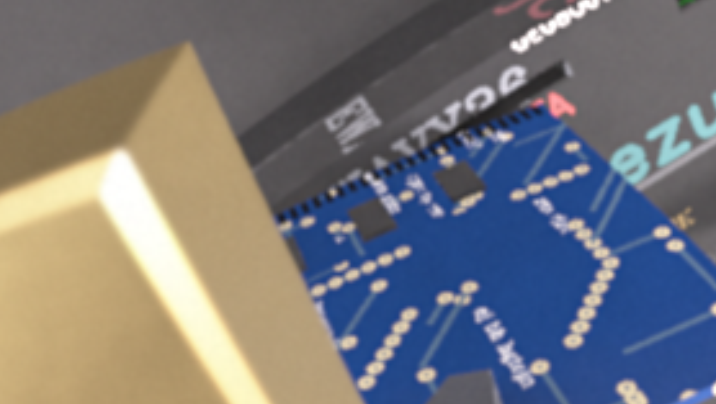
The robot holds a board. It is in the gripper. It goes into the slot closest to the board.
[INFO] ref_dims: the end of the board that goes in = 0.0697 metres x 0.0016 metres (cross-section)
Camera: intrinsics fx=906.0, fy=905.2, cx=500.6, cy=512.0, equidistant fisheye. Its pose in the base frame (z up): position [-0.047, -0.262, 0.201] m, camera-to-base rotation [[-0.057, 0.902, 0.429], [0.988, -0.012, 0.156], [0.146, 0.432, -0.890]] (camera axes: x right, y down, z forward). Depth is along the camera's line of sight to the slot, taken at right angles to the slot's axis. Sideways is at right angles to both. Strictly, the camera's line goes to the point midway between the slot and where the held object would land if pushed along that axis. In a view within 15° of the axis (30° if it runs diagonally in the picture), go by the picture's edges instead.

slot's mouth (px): [384, 187]
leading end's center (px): [343, 187]
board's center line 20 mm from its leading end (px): [377, 247]
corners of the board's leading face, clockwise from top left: [152, 275], [533, 105], [534, 113], [156, 283]
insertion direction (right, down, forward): [-0.37, -0.70, 0.61]
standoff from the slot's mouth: 2 mm
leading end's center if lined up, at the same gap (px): [386, 191]
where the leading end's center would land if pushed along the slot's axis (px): [341, 183]
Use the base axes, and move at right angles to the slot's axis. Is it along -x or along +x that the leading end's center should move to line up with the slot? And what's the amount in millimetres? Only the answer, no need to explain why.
+x, 1 mm
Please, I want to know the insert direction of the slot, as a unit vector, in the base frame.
[-0.35, -0.26, -0.90]
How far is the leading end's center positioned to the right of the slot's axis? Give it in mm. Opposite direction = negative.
-6
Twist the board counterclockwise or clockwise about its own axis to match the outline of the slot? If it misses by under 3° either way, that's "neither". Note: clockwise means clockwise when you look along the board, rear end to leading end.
counterclockwise
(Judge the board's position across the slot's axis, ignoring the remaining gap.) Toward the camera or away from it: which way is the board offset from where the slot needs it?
Toward
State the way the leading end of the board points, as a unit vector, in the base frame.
[-0.34, -0.26, -0.90]
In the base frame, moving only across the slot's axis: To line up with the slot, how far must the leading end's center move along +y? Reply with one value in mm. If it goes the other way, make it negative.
+7
